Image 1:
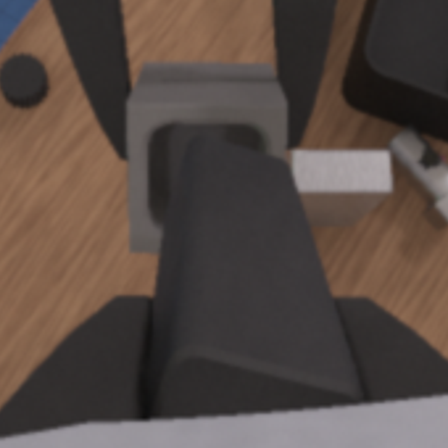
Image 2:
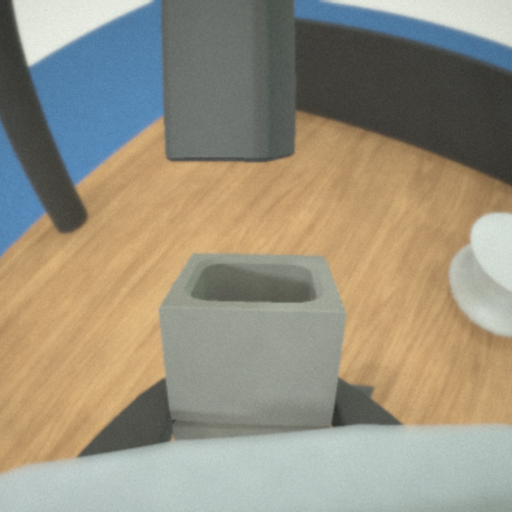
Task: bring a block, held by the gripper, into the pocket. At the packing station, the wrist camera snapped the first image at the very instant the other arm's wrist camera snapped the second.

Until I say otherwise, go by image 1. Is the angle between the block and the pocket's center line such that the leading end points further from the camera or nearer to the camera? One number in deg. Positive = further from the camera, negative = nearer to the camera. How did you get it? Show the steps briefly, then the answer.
If it were straight, the block would be seen about 19° from end-on
It's seen about 19° from end-on
Its back end leans 19 - 19 = 0°
Answer: 0

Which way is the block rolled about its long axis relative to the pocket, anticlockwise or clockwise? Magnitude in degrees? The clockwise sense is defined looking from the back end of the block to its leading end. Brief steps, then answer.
Across its leading end, its midline runs from [180, 181] to [273, 209]
Matched to the pocket, that would run from [177, 194] to [276, 195]
So it's rolled about 17° clockwise
Answer: clockwise, 17 deg

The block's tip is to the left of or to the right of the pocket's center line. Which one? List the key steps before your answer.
Leading end at [227, 195], pocket at [206, 182]
Gap along the axis ≈ 27.3 mm
Pushed straight in, it lands at [224, 155]
Its miss has a component of 19.0 px to the right
Scale that way ≈ 4.38 px/mm
Offset = 19.0 / 4.38 = 4.3 mm
Answer: right

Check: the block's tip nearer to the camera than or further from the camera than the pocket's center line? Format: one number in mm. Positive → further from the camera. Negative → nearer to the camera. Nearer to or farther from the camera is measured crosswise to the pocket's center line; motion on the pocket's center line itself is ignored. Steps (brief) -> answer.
Image 1: leading end at [227, 195], pocket at [206, 182]
Image 2: leading end at [233, 157], pocket at [255, 276]
Let g be the gap along the axis, d the offset away from image 1's camera, and s the offset to the right in image 1
s ≈ 4.3 mm
In image 1 it looks 2.5 mm out along the axis: 0.31 g + 0.95 d - 0.03 s = 2.5
In image 2 it looks 23.6 mm out along the axis: 0.94 g + 0.34 d = 23.6
Solving: g = 27.3 mm, d = -6.2 mm
Answer: -6.2

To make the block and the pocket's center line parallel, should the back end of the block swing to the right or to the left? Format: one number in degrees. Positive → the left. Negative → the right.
0

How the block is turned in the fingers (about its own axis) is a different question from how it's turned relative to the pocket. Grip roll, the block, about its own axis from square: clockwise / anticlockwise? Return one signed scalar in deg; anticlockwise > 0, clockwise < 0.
-17
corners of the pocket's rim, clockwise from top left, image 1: [146, 124], [267, 125], [263, 237], [148, 236]
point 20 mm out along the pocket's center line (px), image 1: [206, 212]
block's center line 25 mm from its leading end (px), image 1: [230, 242]
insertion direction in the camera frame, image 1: [0.00, -0.29, 0.96]
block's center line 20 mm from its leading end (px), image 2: [231, 59]
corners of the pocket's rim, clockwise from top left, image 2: [205, 257], [309, 259], [320, 301], [185, 297]
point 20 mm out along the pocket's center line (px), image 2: [255, 189]
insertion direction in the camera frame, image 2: [0.01, 0.91, 0.42]
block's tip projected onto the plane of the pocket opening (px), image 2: [235, 285]

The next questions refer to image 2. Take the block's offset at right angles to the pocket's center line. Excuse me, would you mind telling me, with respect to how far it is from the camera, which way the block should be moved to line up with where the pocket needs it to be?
Farther from the camera
